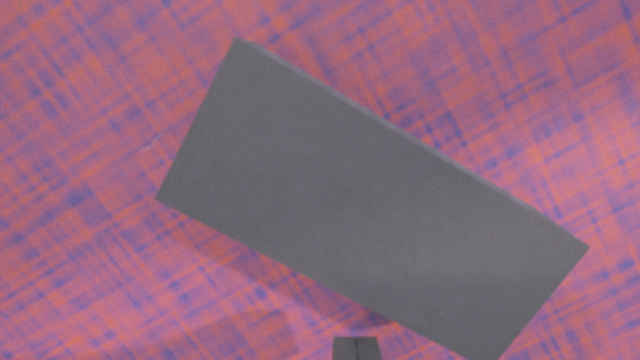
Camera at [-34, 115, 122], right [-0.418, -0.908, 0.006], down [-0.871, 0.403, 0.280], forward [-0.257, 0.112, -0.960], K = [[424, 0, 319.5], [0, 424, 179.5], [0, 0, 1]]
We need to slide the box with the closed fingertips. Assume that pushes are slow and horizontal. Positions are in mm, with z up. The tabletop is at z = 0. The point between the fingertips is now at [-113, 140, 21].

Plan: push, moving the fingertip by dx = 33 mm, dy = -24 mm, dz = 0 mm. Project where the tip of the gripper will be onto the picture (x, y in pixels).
[389, 229]

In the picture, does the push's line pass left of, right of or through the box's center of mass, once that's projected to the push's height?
Right of it

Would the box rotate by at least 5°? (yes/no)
yes
